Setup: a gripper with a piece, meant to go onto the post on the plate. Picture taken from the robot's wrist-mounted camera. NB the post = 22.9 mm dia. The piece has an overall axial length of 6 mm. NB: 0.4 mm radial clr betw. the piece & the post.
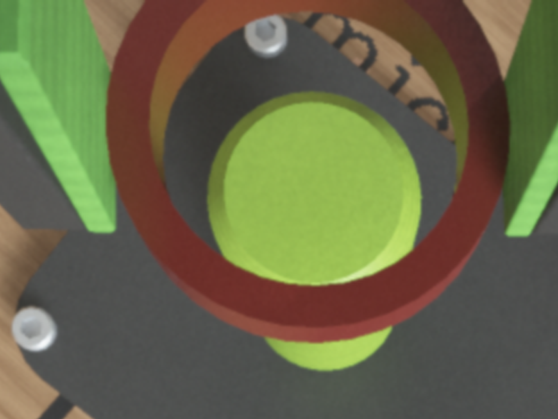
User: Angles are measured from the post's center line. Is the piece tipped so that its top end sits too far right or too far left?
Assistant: right
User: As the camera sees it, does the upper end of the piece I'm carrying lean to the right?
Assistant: Yes
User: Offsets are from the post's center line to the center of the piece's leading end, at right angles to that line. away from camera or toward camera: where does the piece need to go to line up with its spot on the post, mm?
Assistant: away from camera, 5.1 mm
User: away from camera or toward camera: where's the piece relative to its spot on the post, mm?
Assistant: toward camera, 5.1 mm
